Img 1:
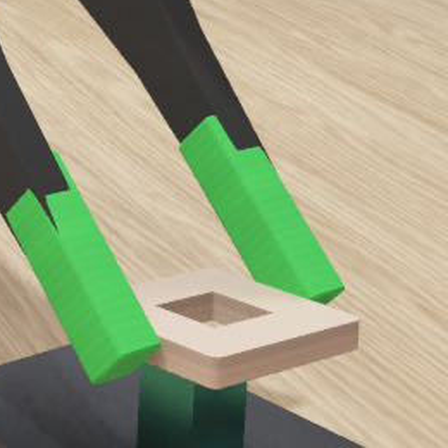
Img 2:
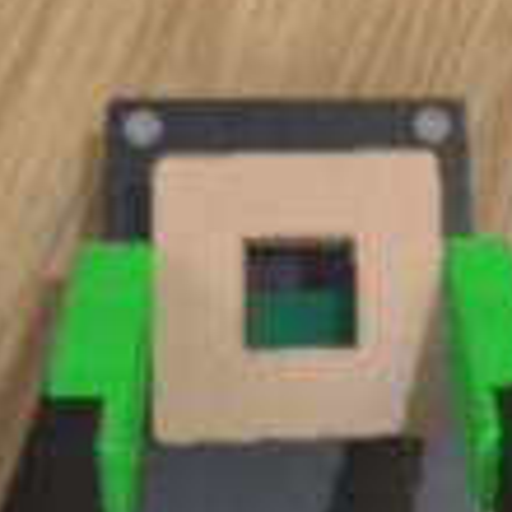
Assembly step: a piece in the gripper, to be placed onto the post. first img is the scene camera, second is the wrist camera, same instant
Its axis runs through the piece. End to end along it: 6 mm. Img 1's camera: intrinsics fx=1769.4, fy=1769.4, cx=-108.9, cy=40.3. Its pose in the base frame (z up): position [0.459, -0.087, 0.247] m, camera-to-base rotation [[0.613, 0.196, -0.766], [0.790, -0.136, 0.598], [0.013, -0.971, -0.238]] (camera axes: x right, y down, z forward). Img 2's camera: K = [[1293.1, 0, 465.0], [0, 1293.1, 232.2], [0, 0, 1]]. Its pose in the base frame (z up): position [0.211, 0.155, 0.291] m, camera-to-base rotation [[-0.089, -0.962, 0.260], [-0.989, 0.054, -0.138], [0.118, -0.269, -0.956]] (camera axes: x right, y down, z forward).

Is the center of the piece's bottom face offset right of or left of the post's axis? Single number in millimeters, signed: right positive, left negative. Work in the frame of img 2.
0.2

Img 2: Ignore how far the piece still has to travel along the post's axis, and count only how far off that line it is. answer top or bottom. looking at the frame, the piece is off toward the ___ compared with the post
top

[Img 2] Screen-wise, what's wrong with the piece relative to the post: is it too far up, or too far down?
It's too far up on the screen.

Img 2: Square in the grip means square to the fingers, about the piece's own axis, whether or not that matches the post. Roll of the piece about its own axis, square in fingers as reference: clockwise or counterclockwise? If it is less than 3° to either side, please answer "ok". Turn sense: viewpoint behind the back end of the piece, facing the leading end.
ok

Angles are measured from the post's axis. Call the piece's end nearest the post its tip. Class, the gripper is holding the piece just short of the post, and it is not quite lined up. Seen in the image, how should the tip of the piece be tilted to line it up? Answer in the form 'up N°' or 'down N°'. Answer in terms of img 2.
down 3°

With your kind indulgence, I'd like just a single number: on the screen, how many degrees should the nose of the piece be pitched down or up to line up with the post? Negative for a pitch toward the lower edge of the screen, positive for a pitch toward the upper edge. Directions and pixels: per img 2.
-3°

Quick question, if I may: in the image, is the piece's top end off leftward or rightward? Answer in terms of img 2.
It is off 2° leftward.

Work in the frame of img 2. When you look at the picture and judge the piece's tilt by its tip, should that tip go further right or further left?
The tip should go further left.
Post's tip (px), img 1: (194, 361)
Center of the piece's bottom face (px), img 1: (212, 339)
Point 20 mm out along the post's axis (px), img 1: (200, 263)
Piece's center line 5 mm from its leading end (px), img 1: (213, 314)
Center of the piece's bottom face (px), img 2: (301, 299)
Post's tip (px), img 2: (298, 341)
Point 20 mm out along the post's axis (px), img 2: (298, 311)
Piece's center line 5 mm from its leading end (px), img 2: (300, 293)
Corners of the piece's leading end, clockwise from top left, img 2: (161, 167), (435, 162), (445, 434), (159, 445)
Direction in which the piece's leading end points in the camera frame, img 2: [-0.08, 0.21, 0.97]
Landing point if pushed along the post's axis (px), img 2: (301, 308)
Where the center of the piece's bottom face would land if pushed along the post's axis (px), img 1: (210, 370)
